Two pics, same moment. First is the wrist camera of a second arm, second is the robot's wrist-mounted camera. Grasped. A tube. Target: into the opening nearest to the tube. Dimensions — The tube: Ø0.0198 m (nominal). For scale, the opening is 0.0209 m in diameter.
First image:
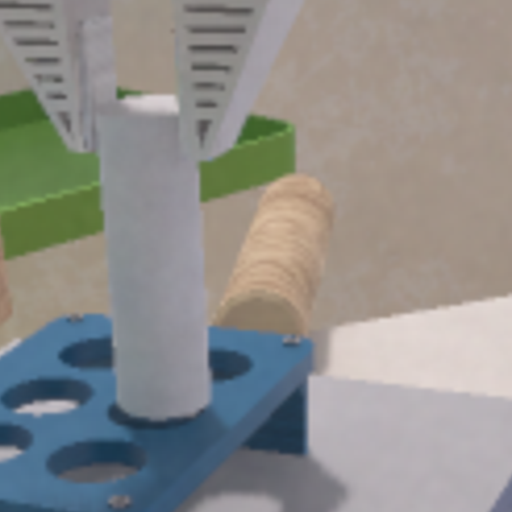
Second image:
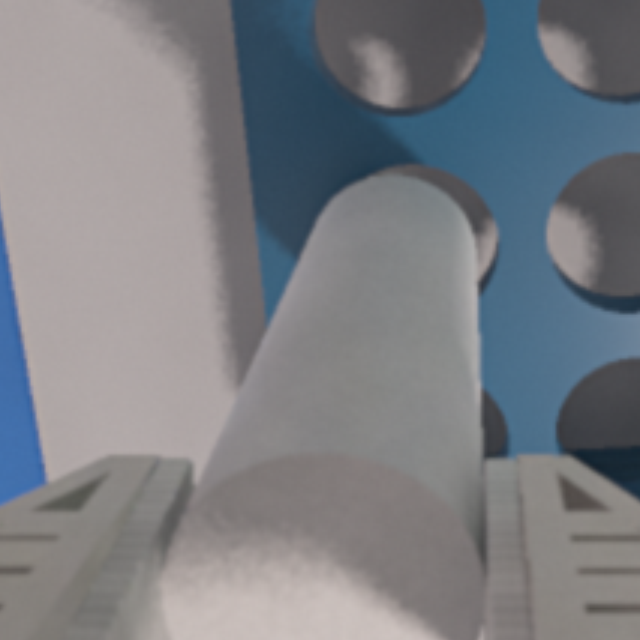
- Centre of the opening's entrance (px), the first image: (155, 410)
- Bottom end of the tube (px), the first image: (164, 403)
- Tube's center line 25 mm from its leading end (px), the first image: (157, 294)
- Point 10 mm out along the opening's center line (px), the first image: (152, 367)
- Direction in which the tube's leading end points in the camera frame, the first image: [0.08, 0.92, 0.38]
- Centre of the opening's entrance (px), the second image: (413, 246)
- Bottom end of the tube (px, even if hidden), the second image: (393, 251)
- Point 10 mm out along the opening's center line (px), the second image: (409, 275)
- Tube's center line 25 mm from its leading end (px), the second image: (377, 335)
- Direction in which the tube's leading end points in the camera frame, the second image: [-0.01, -0.24, 0.97]
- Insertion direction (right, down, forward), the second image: [-0.01, -0.24, 0.97]
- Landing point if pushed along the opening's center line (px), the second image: (394, 246)
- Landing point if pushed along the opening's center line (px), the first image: (164, 411)

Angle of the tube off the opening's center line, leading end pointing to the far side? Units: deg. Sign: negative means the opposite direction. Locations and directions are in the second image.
0.0
